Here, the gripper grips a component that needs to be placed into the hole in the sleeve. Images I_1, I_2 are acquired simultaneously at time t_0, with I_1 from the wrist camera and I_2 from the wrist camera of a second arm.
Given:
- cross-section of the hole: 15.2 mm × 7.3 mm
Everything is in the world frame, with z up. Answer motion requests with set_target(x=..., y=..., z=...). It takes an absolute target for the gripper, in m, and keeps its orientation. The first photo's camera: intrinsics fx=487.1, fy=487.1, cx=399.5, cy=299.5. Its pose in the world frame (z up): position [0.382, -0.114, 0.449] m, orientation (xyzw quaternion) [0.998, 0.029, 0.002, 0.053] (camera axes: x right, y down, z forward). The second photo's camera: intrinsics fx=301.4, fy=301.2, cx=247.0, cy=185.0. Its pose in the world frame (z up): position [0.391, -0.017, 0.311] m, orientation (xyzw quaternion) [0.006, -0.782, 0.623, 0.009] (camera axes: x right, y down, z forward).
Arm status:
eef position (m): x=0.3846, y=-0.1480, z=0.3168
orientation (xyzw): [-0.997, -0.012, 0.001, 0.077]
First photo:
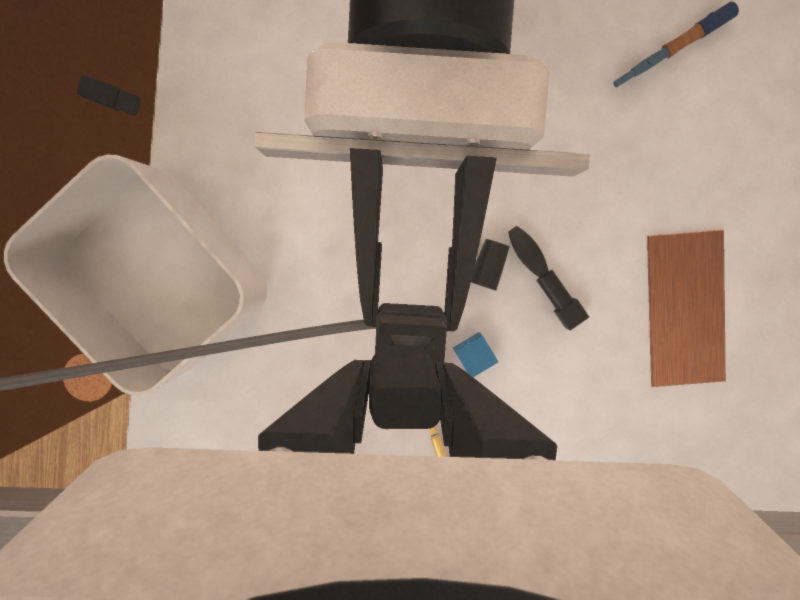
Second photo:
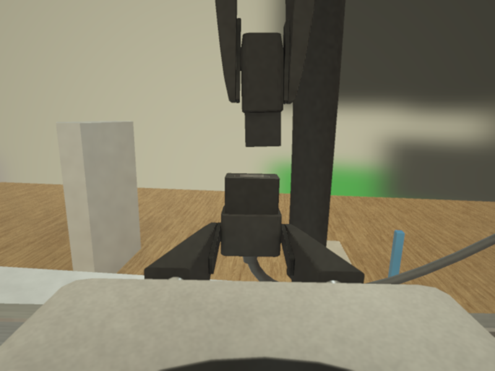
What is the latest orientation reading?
[-0.997, -0.012, 0.001, 0.077]
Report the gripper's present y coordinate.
-0.1480
